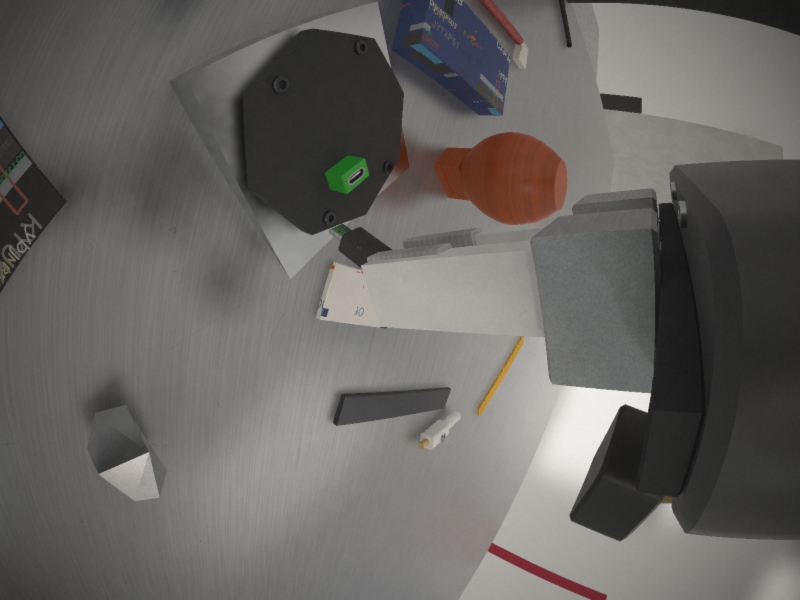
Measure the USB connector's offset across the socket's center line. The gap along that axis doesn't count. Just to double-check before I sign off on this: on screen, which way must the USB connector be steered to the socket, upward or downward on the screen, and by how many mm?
Upward, 21.7 mm
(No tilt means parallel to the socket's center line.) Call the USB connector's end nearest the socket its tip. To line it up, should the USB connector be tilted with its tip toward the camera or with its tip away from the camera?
Tilt it 11° with its tip away from the camera.
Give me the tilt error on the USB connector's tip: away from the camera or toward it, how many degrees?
Toward the camera, 11°
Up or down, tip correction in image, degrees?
Down 16°
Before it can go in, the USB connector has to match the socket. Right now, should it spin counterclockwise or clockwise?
counterclockwise
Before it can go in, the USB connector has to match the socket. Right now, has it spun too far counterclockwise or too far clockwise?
clockwise
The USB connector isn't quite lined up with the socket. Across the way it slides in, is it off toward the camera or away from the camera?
toward
